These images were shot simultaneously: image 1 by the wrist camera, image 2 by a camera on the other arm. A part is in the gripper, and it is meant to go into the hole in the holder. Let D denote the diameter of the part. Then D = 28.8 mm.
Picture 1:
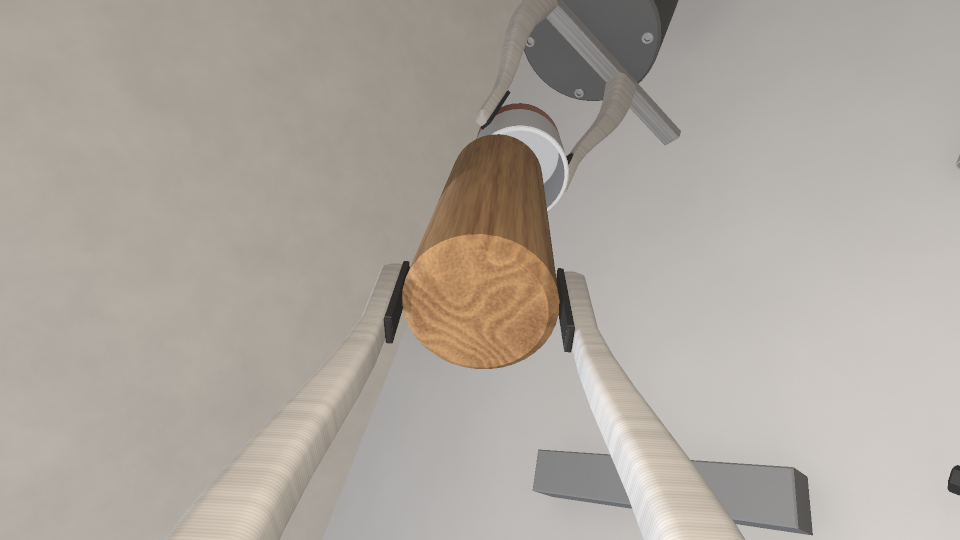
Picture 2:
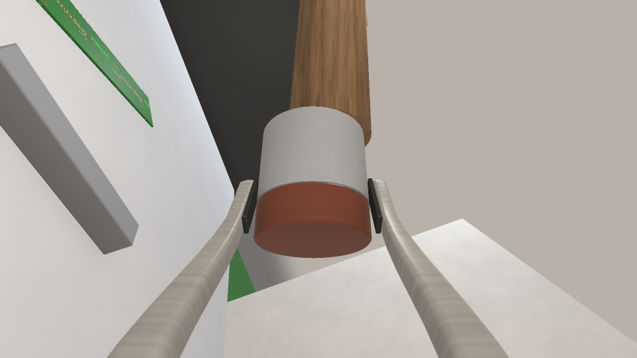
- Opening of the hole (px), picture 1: [518, 176]
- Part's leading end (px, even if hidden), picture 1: [497, 177]
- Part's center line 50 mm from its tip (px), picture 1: [488, 241]
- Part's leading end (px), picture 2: [329, 141]
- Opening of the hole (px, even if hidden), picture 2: [313, 138]
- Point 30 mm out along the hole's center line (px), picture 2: [314, 71]
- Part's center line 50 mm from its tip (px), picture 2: [331, 39]
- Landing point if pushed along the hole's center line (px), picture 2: [329, 146]
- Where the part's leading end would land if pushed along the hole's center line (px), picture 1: [497, 175]
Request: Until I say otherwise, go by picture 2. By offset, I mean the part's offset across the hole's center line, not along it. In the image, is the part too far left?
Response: No
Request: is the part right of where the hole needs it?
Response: yes
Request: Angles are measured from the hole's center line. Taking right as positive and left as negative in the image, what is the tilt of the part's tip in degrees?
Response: -2°
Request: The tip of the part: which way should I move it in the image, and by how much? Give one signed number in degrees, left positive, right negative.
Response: -2°
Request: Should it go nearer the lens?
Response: Yes
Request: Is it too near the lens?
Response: No
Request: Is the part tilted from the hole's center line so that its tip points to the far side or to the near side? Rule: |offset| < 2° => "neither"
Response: neither
